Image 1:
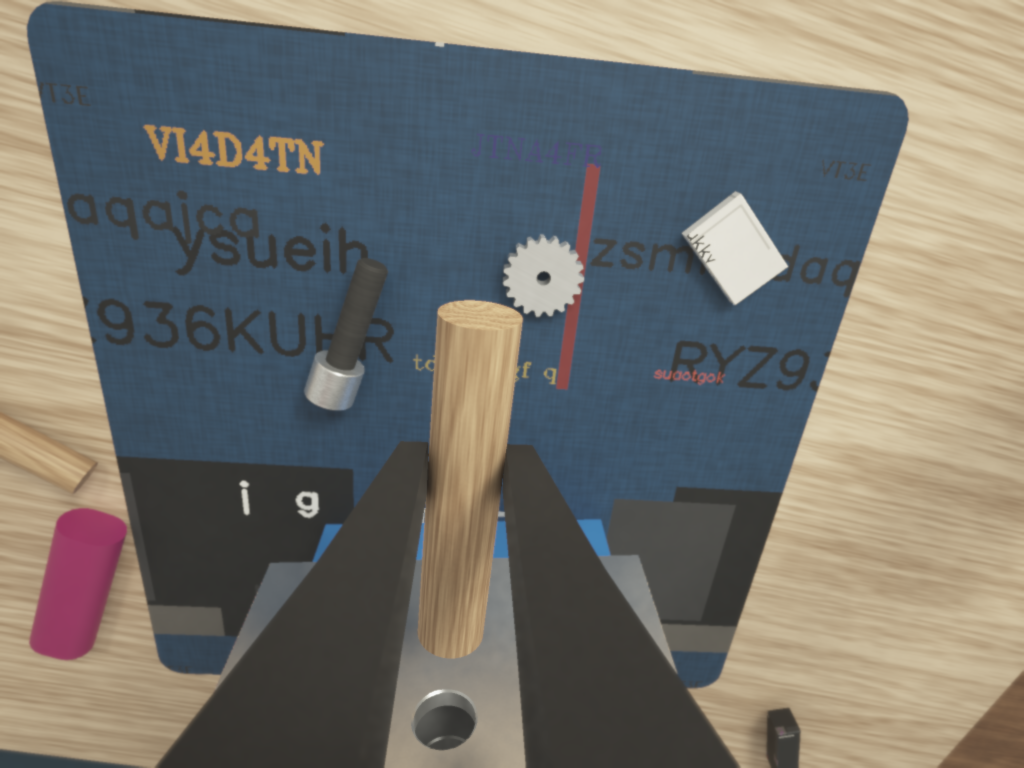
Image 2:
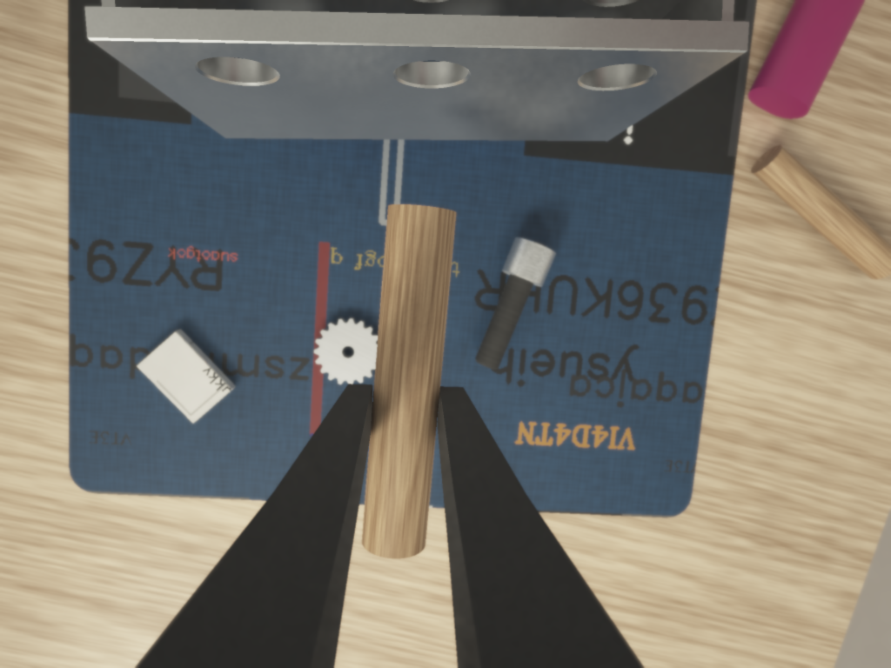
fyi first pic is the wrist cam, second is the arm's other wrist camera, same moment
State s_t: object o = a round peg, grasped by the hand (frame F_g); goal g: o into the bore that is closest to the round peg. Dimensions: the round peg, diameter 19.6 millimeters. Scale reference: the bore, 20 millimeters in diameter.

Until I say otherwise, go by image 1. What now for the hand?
Swing the round peg's rear end 6° to the left, pivoting on its leading end. Move the round peg 3.2 mm to the left and 1.9 mm toward the viewer. Then slide it straight in.

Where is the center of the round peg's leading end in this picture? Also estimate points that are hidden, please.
(450, 631)

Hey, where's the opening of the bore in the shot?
(444, 718)

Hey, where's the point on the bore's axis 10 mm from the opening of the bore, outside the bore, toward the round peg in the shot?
(443, 697)

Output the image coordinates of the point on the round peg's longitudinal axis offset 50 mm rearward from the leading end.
(463, 493)

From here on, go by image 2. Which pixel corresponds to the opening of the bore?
(431, 75)

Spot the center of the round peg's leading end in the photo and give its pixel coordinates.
(422, 209)

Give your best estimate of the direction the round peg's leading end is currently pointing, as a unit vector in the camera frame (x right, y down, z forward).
[0.09, -0.99, -0.11]

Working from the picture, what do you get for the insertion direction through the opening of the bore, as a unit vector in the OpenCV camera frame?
[-0.01, -0.99, -0.12]

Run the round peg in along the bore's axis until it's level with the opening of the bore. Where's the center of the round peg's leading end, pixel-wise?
(420, 78)

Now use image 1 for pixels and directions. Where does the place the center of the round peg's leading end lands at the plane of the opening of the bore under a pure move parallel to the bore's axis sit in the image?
(454, 711)
